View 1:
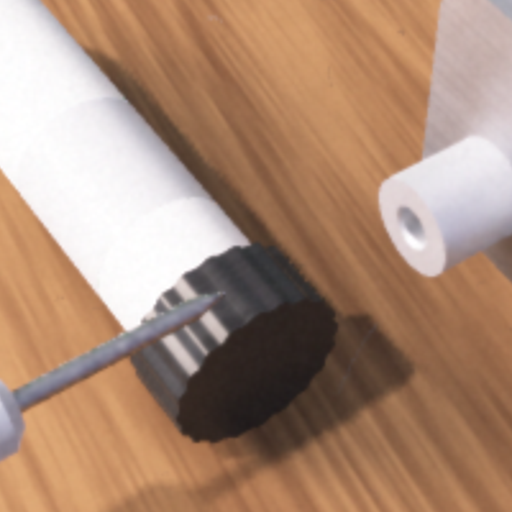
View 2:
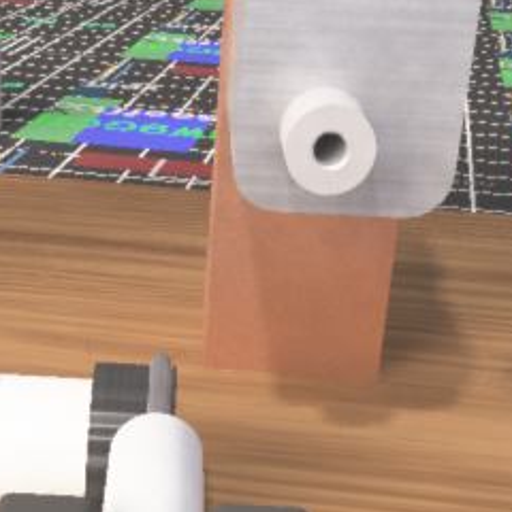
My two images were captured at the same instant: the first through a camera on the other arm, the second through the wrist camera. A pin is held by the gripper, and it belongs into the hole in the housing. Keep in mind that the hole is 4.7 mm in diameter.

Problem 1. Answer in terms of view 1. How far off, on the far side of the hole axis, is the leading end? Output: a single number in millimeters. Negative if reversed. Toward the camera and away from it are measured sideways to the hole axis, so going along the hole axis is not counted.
34.4

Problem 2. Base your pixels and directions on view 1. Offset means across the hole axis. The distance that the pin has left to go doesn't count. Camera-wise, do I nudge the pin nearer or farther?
nearer

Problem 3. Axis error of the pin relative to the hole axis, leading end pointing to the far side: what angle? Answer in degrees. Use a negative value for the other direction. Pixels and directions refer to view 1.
0
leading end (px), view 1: [224, 292]
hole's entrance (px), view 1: [411, 227]
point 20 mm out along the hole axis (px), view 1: [268, 303]
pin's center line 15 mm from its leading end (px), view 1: [125, 345]
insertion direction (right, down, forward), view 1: [0.79, -0.40, 0.48]
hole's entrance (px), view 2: [330, 150]
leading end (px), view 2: [162, 352]
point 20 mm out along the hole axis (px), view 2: [344, 187]
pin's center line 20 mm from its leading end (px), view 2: [159, 410]
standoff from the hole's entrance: 11.9 mm
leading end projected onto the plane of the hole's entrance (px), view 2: [164, 322]
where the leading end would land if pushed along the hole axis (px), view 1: [298, 254]
